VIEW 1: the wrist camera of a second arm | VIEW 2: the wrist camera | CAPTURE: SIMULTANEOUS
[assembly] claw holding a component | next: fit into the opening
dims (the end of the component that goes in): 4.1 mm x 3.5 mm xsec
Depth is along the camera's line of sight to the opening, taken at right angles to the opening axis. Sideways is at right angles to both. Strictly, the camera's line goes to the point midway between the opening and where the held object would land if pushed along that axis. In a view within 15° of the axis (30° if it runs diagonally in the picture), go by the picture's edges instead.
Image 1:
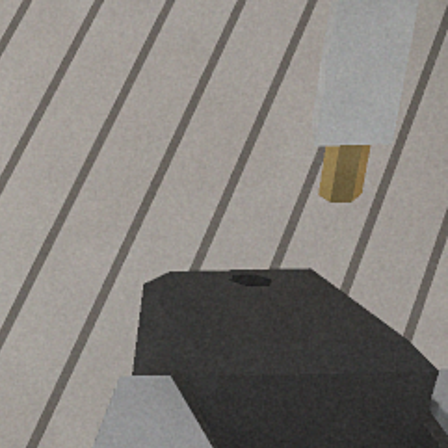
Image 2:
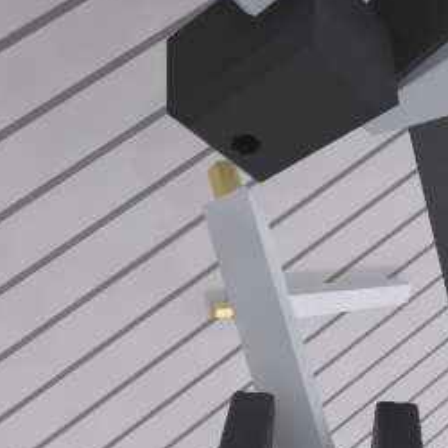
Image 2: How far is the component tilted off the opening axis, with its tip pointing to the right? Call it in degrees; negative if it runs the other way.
-12
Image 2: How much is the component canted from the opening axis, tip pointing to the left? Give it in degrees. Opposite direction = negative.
12
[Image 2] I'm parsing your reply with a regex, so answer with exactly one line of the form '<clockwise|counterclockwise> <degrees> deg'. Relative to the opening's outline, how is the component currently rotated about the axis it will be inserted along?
clockwise 18 deg
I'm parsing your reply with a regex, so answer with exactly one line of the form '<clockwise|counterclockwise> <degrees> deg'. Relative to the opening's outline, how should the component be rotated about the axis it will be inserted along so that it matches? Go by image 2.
counterclockwise 18 deg
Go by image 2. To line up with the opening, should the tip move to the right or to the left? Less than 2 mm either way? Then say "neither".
Right
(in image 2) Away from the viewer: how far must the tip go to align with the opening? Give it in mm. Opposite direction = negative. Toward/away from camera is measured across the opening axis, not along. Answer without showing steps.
6.3
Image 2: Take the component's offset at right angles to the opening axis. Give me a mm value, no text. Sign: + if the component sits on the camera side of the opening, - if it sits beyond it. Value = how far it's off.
6.3
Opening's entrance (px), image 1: (251, 279)
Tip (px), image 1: (339, 195)
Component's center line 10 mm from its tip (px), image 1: (356, 99)
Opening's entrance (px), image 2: (245, 145)
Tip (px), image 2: (222, 169)
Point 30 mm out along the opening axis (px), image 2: (253, 326)
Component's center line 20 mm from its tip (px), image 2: (259, 295)
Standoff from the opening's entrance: 9.5 mm
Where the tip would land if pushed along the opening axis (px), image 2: (220, 113)
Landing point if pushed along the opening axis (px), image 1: (320, 282)
